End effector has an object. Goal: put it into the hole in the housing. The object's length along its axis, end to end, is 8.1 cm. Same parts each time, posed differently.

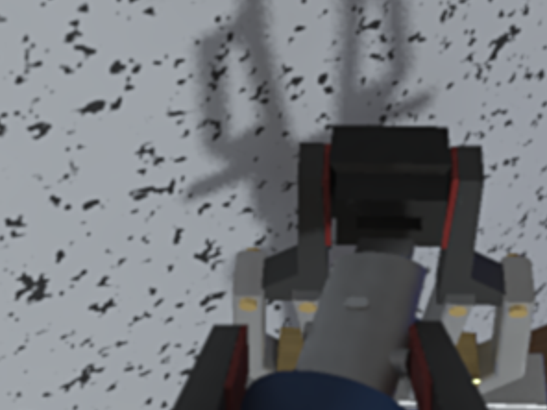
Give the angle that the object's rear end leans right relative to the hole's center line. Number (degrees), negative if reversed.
-14
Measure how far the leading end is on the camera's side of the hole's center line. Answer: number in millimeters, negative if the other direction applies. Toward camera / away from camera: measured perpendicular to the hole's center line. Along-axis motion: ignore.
-2
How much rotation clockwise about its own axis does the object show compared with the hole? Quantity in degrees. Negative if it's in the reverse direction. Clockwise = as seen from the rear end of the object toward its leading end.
-13
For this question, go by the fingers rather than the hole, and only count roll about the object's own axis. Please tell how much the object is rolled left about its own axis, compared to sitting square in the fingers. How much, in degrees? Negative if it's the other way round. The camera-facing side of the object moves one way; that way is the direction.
14
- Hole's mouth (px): [389, 223]
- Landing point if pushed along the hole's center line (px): [387, 229]
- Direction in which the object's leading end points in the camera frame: [0.27, -0.69, 0.67]
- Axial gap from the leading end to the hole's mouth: 4 mm

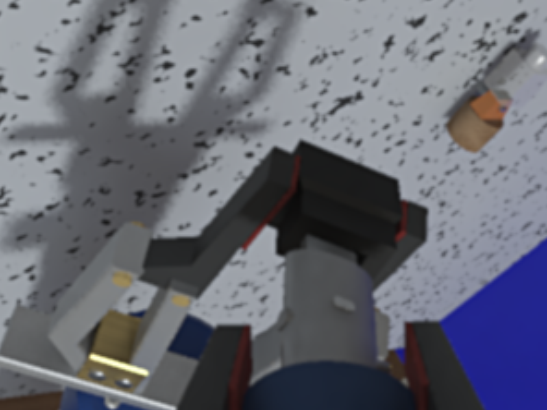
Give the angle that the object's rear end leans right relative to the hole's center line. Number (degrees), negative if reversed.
0
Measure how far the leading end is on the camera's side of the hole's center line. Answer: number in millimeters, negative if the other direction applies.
3
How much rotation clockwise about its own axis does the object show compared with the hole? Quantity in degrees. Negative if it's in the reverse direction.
1
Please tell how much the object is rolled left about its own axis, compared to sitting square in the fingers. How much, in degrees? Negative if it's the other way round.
-30
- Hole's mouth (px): [336, 252]
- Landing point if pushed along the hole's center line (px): [328, 239]
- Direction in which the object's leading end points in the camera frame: [-0.02, -0.63, 0.77]
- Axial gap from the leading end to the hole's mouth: 2 mm
